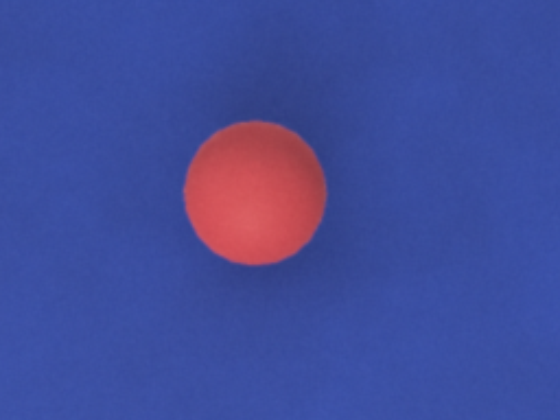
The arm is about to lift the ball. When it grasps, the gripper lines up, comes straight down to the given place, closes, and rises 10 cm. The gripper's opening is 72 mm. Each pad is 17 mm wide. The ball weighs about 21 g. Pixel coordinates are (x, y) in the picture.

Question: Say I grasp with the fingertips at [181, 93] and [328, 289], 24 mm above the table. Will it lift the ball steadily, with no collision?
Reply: Yes
